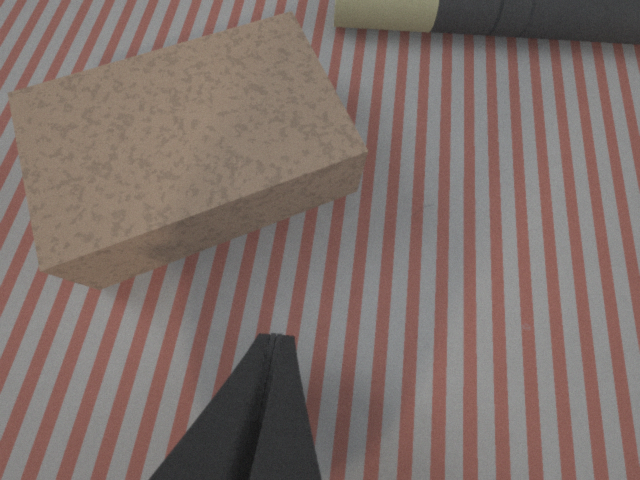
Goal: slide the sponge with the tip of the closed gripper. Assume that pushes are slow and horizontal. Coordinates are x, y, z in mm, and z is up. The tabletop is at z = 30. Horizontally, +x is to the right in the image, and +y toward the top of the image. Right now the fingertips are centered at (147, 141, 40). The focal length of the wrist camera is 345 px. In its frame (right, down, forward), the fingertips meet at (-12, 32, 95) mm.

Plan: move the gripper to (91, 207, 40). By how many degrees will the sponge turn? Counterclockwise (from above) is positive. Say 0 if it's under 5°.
-43
